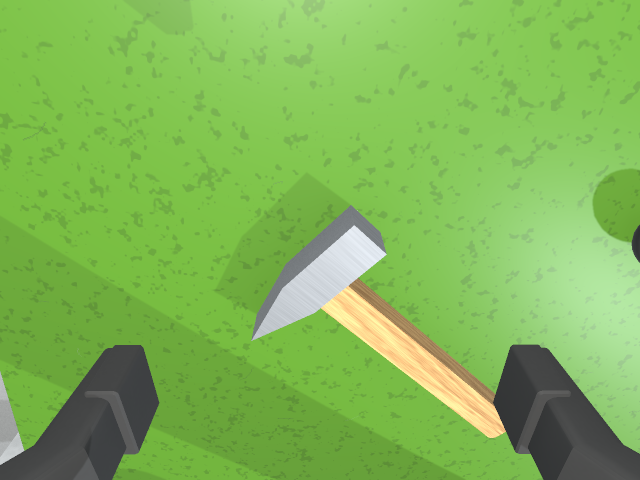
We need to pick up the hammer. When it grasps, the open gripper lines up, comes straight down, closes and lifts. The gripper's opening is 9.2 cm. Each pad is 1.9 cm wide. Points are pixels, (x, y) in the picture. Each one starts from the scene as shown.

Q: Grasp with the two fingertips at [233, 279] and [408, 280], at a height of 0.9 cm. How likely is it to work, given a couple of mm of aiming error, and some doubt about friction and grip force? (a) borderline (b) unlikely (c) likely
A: a

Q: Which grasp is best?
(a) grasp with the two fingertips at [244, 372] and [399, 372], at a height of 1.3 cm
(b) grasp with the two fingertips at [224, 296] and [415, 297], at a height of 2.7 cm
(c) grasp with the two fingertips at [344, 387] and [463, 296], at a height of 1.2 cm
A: (c)

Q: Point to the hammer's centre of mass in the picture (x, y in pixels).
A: [331, 282]

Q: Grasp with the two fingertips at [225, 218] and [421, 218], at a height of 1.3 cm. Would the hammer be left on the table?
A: Yes.

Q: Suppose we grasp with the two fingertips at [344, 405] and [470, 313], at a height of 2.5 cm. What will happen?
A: The fingers miss it, and close on air.

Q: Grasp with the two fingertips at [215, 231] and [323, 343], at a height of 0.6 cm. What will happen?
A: It's held firmly, and lifts cleanly.

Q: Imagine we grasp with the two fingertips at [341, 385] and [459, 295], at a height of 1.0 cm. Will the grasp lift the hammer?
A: Yes.

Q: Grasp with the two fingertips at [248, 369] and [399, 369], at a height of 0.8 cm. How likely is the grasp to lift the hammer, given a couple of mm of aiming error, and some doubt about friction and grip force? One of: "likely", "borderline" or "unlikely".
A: unlikely
